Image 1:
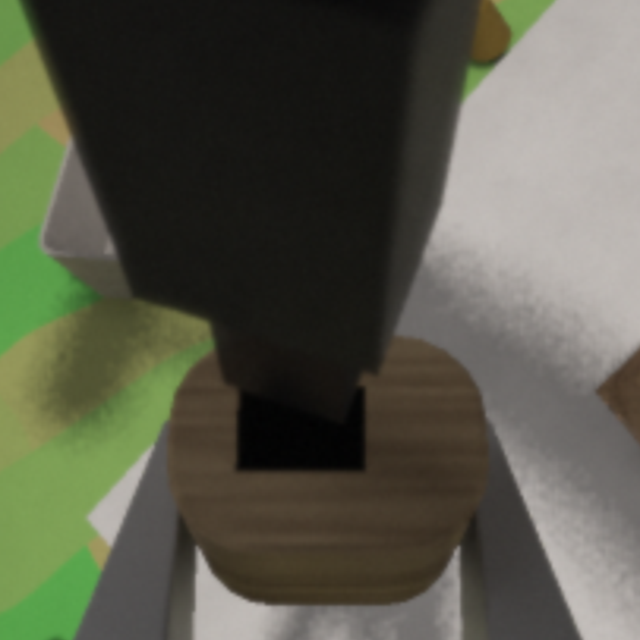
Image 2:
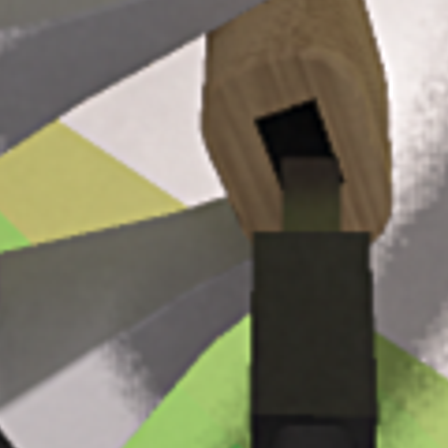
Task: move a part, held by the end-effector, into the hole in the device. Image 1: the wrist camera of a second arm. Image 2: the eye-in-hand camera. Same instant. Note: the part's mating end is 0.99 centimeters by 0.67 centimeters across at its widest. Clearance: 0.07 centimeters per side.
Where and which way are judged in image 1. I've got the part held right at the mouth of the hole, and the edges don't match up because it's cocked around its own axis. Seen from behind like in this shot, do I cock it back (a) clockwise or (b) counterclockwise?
b
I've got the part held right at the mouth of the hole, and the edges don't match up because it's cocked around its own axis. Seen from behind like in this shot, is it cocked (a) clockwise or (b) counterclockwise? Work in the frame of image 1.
a
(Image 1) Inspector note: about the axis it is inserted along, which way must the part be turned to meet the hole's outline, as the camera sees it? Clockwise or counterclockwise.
counterclockwise
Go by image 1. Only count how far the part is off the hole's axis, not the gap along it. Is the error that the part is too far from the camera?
Yes
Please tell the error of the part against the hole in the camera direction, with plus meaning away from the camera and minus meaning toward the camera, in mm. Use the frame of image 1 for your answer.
+1.4 mm
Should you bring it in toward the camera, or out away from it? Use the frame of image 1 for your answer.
In toward the camera
